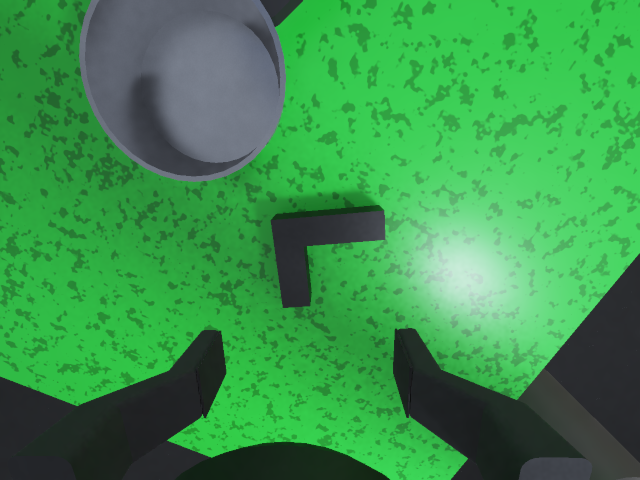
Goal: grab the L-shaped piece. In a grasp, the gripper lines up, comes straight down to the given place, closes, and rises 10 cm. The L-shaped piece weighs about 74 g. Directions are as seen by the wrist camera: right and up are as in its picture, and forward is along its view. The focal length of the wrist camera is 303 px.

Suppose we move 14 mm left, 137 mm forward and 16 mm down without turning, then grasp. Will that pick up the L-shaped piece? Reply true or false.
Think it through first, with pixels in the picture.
Open fingertips: (256, 312) and (340, 311)
Their height above the table: 11 mm
Way in: clear.
Between the pads: nothing. They close 2 mm to the side of it.
Answer: false

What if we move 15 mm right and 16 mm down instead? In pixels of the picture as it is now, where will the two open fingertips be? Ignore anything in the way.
(258, 387) and (428, 387)

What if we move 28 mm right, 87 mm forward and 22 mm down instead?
(300, 337) and (403, 336)

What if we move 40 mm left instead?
(134, 351) and (302, 350)

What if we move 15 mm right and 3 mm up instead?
(258, 345) and (428, 343)
